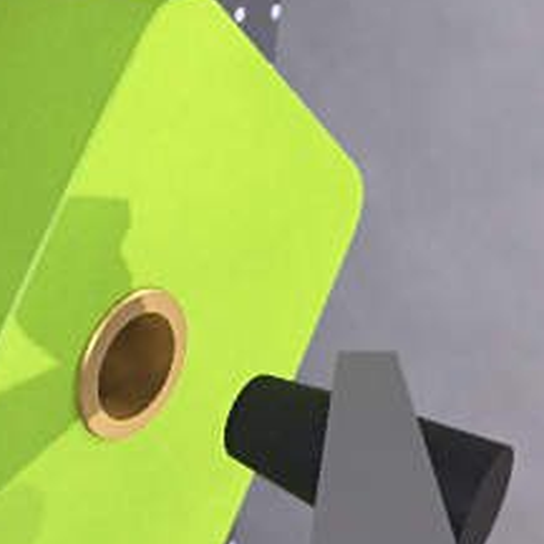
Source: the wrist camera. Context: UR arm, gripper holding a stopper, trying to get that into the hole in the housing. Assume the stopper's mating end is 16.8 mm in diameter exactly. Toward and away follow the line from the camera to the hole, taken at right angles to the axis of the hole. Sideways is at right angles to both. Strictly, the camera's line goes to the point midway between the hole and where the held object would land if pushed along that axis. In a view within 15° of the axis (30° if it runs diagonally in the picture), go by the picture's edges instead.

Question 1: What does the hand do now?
It's lined up and straight, so guide it straight in.
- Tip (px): (251, 416)
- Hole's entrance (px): (137, 367)
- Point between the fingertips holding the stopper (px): (364, 420)
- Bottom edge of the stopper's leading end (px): (232, 458)
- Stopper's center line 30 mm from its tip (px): (446, 497)
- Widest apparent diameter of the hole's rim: 115 px
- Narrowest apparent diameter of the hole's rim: 67 px
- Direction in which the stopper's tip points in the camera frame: [-0.86, -0.23, 0.47]
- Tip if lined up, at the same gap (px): (250, 418)
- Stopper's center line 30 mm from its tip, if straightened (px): (447, 497)
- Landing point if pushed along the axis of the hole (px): (138, 365)
